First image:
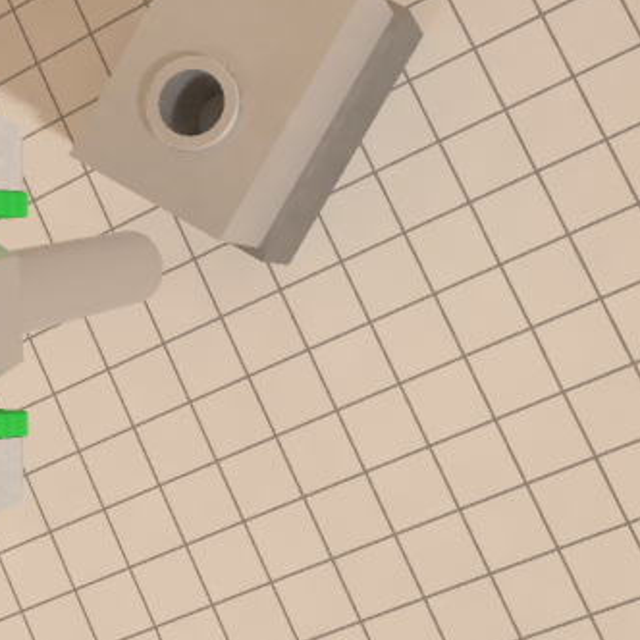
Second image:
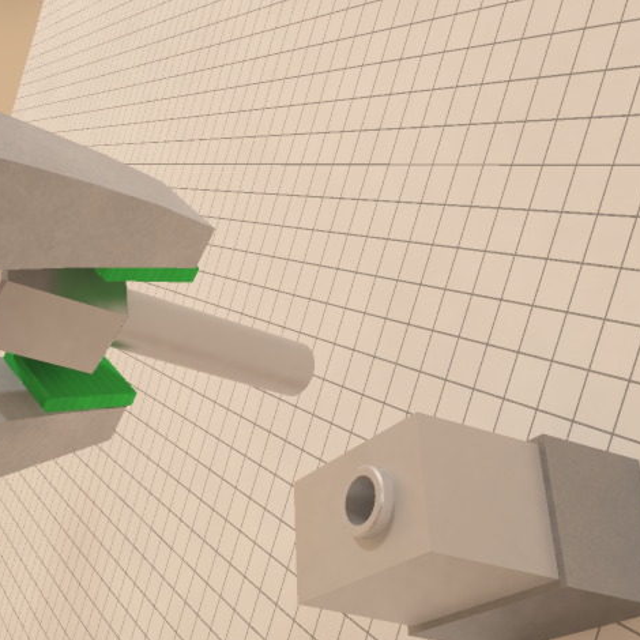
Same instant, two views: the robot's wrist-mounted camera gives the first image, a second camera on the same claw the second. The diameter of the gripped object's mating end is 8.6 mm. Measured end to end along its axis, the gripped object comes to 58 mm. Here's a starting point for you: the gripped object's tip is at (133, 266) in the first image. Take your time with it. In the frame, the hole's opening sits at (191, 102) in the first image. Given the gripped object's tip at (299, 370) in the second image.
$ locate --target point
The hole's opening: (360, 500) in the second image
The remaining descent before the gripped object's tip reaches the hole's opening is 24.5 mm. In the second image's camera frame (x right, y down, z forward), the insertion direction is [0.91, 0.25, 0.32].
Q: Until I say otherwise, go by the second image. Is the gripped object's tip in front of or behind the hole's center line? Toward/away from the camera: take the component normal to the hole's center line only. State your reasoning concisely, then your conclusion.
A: The second image: tip at (299, 370), hole at (360, 500)
The first image: tip at (133, 266), hole at (191, 102)
Let g be the gap along the axis, d the offset away from the second image's camera, and s the offset downward in the second image
s ≈ -18.3 mm
In the second image it looks 12.8 mm out along the axis: 0.83 g + 0.56 d + 0.03 s = 12.8
In the first image it looks 19.7 mm across the axis (down is positive): -0.88 d - 0.48 s = 19.7
Solving: g = 24.5 mm, d = -12.4 mm
Final answer: In front

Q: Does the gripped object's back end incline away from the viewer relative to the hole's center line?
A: No
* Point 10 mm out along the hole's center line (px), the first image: (172, 92)
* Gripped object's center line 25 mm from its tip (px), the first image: (24, 290)
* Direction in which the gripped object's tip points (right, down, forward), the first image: [0.56, -0.12, 0.82]
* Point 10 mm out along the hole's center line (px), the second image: (311, 489)
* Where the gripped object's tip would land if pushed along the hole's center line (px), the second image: (426, 405)
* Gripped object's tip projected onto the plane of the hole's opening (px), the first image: (183, 270)

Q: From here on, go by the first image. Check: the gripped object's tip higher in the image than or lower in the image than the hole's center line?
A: Lower

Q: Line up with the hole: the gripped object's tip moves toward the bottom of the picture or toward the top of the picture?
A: Up
